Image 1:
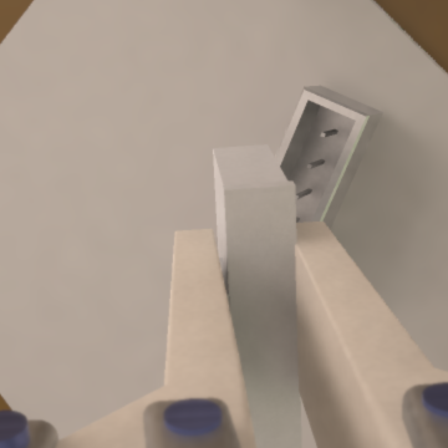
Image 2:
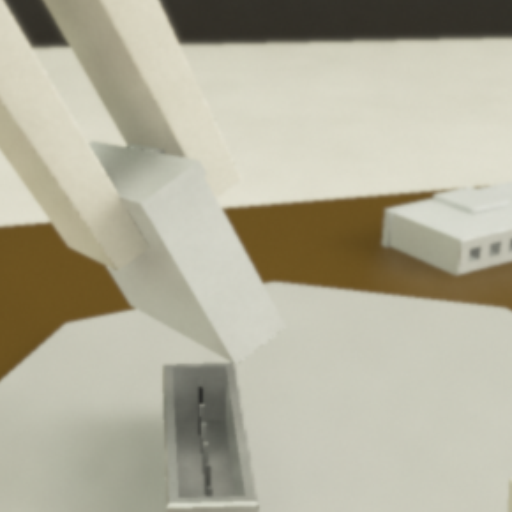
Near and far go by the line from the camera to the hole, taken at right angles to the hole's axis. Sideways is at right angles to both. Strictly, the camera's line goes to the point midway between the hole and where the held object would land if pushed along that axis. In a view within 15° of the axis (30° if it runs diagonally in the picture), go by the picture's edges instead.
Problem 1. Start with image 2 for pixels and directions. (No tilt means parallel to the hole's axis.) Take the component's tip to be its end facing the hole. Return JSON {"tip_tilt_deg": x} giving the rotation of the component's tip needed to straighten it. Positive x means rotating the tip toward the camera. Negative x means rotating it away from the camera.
{"tip_tilt_deg": 3}
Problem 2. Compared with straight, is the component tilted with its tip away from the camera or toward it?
It's tilted with its tip away from the camera.
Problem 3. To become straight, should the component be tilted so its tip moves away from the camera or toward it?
It should be tilted so its tip moves toward the camera.
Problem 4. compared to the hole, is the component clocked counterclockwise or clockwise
counterclockwise
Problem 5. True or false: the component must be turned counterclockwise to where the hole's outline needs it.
False
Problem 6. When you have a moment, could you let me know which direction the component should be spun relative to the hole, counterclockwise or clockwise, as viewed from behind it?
Clockwise
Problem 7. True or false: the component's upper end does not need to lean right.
false
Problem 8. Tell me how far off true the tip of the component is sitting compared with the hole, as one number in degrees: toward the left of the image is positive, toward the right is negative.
-27°
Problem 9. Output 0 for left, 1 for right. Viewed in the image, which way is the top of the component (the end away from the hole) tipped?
0
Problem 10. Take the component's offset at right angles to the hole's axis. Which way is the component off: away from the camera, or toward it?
away
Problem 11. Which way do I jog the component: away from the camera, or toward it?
toward
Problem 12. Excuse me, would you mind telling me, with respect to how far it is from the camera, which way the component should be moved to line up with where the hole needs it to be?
Nearer the camera
